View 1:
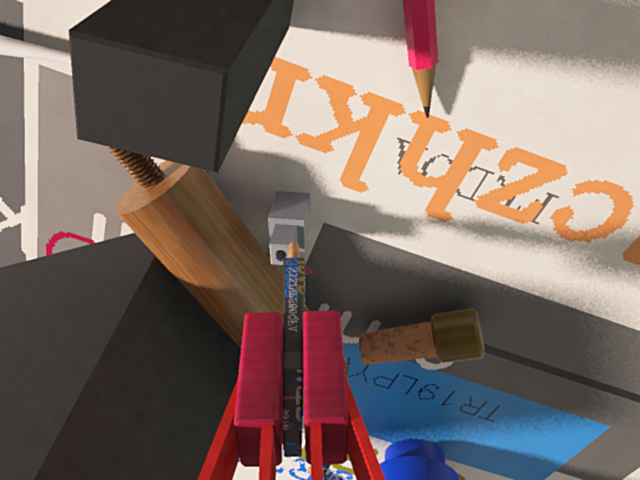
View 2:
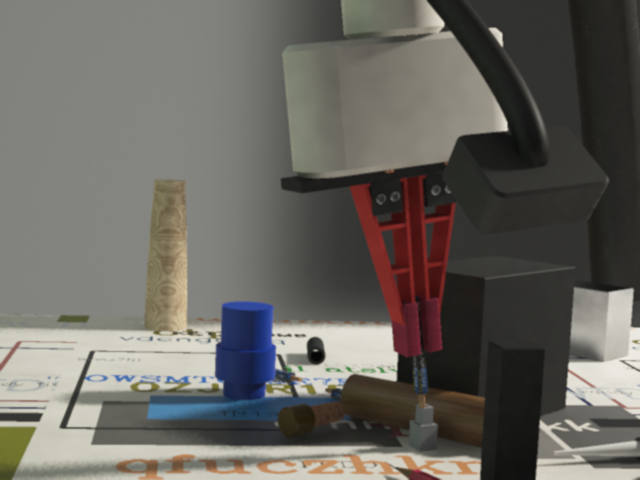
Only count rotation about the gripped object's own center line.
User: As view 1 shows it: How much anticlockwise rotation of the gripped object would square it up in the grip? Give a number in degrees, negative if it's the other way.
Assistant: 0
